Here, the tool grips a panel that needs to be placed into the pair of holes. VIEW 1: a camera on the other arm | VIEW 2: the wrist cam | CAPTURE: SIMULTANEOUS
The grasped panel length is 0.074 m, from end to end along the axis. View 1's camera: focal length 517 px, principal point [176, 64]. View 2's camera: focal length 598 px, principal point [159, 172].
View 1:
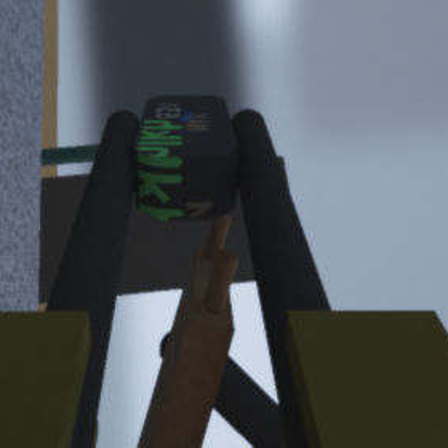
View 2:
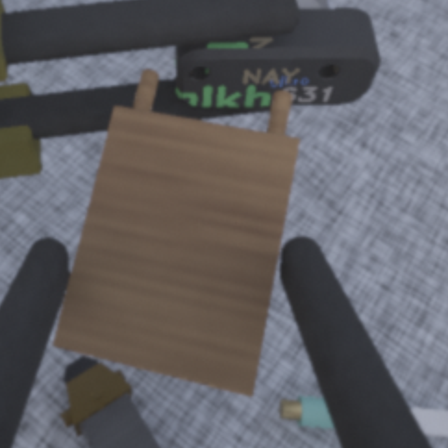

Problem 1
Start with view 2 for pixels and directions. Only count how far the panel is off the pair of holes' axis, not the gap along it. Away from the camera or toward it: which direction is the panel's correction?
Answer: Away from the camera.
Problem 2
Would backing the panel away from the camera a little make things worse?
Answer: No
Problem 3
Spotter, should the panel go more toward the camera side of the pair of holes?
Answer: No
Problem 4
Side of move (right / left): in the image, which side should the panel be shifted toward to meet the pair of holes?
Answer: Right
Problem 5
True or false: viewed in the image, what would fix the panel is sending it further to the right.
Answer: True
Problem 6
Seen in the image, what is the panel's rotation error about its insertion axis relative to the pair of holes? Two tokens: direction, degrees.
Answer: anticlockwise 4.0
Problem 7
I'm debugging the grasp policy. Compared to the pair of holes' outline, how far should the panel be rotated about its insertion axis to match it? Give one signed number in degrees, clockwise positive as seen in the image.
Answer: 4.0°
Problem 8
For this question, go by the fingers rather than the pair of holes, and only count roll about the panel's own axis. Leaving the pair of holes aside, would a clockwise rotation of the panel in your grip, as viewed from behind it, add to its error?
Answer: No
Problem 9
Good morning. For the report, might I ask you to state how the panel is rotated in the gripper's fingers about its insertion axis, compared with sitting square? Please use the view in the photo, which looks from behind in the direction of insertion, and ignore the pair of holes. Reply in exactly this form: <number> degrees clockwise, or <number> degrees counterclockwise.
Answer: 6.1 degrees counterclockwise
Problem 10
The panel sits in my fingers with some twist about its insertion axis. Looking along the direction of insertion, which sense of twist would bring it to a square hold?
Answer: Clockwise
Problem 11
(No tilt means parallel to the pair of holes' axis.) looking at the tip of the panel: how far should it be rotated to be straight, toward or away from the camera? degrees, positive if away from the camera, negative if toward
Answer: +15.4°
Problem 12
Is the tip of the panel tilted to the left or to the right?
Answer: The tip is tilted to the right.
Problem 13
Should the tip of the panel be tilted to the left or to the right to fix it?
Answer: The tip should be tilted to the left.
